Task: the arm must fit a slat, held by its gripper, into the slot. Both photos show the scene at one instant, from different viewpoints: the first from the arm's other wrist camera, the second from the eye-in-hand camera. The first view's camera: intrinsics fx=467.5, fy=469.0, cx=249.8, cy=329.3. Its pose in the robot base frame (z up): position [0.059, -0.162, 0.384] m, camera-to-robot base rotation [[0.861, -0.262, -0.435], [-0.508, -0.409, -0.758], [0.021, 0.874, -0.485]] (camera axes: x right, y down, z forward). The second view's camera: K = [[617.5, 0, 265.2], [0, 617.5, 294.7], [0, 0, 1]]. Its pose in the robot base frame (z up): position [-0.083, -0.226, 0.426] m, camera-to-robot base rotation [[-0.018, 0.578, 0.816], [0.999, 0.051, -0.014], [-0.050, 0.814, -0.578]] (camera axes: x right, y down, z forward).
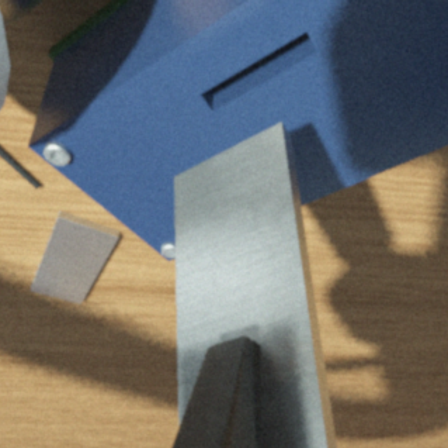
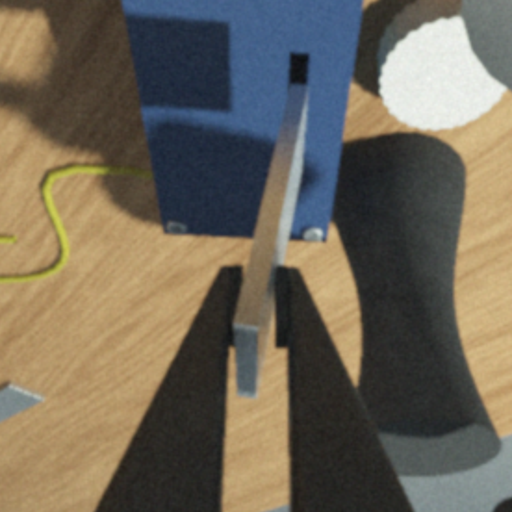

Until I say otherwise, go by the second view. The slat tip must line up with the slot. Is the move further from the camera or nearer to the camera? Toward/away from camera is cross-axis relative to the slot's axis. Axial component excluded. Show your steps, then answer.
The second view: leading end at (296, 131), slot at (296, 97)
The first view: leading end at (230, 156), slot at (256, 74)
Let g be the gap along the axis, d the offset away from the second view's camera, and s the offset to the right in the second view
s ≈ 0.2 mm
In the second view it looks 8.0 mm out along the axis: 0.6 g + 0.8 d = 8.0
In the first view it looks 15.4 mm out along the axis: 0.54 g - 0.41 d - 0.74 s = 15.4
Solving: g = 23.2 mm, d = -7.4 mm
Answer: Further
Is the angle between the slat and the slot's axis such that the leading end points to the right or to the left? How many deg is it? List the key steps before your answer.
Leading end at (296, 131)
50 mm back along its center line: (262, 288)
If it were straight, that would be at (291, 291)
The difference has a component of 28.6 px to the left
At about 4.85 px/mm, that's 28.6 / 4.85 = 5.9 mm
Its tail end leans asin(5.9 / 50) = 7° that way, so its leading end points to the right
Answer: 7° right
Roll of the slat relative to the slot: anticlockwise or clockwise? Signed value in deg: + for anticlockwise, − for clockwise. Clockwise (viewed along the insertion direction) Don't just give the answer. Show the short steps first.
Across its leading end, its midline runs from (287, 130) to (304, 132)
Matched to the slot, that would run from (287, 130) to (304, 132)
So it's rolled about 0°
Answer: 0
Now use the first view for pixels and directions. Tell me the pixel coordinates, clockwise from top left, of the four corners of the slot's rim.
(200, 94), (306, 31), (316, 52), (212, 111)
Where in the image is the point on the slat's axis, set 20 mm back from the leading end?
(236, 232)
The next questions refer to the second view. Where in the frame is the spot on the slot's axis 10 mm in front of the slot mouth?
(295, 120)
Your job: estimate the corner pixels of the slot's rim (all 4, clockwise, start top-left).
(289, 52), (310, 53), (302, 138), (285, 137)
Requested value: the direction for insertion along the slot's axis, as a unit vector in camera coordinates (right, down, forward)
[0.05, -0.81, 0.58]
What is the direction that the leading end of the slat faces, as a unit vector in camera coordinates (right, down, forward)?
[0.17, -0.80, 0.57]
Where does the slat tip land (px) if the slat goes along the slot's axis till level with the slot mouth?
(298, 75)
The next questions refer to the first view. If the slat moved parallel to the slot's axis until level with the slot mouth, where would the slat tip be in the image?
(230, 89)
